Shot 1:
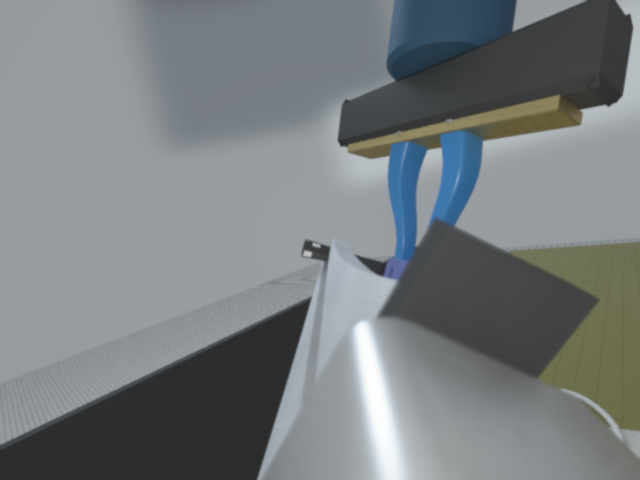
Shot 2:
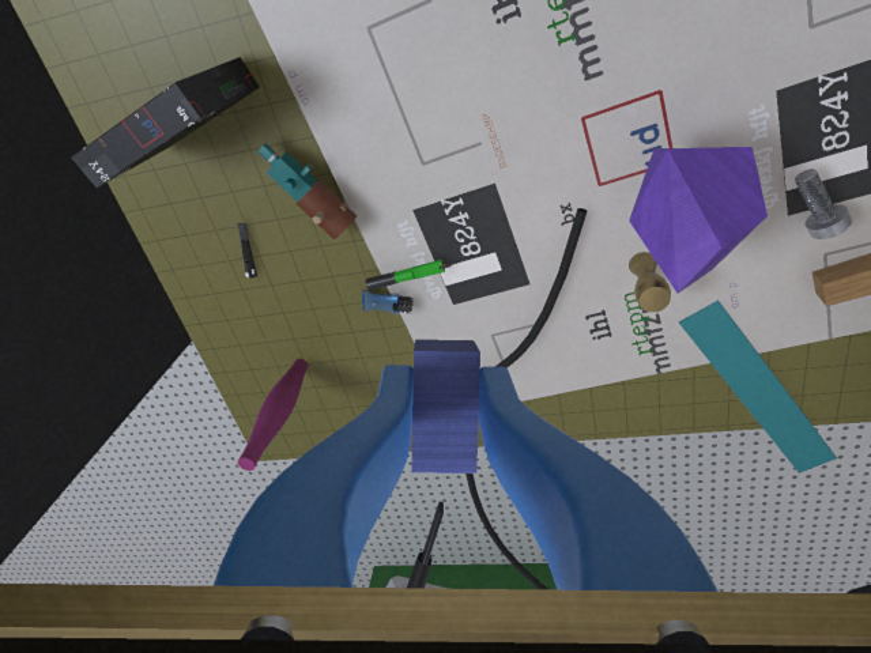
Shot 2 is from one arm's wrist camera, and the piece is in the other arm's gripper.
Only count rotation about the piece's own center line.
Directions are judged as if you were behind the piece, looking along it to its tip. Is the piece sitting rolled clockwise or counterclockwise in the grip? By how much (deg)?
counterclockwise, 21 deg
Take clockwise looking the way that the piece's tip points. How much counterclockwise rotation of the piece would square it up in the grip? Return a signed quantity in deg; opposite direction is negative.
-21
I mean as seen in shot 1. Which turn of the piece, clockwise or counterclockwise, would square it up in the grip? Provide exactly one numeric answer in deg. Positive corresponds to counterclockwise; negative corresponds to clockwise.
-21
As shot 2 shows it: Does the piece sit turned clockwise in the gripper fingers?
yes
